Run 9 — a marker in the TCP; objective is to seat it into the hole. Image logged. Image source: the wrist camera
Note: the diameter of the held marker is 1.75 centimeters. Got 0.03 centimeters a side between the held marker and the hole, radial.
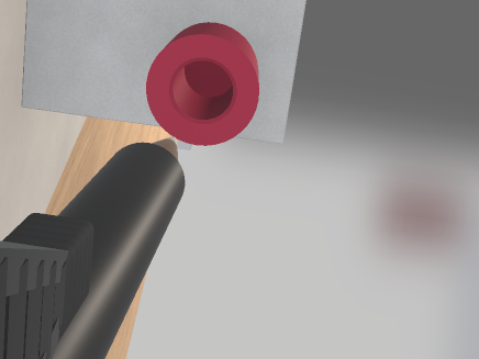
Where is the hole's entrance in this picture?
(202, 91)

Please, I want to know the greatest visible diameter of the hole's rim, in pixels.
61 px

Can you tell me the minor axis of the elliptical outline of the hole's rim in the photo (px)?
58 px

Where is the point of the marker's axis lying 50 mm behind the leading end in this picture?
(133, 198)

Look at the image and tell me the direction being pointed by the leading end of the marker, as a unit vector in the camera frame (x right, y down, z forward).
[0.00, -0.29, 0.96]

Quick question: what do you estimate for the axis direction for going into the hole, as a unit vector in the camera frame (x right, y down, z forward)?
[-0.05, -0.30, 0.95]

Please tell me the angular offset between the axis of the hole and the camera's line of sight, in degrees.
11°

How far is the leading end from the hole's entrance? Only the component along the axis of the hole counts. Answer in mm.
Can't tell exactly from nearly end-on: probably 8 to 30 mm. A look from the side would help.

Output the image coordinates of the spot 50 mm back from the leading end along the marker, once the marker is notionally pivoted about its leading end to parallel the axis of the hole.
(146, 200)

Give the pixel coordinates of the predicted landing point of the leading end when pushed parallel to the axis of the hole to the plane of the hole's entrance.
(181, 119)

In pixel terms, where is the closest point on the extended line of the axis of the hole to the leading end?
(196, 107)

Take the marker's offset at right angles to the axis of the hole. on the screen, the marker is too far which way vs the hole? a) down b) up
a

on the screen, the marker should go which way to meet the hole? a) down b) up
b

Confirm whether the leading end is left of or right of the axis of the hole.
left

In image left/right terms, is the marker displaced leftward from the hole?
Yes

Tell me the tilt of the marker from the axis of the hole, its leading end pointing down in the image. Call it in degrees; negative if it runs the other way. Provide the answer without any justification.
0

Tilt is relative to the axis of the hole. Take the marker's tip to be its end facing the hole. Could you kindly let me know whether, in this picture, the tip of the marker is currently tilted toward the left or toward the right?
The tip is tilted toward the right.
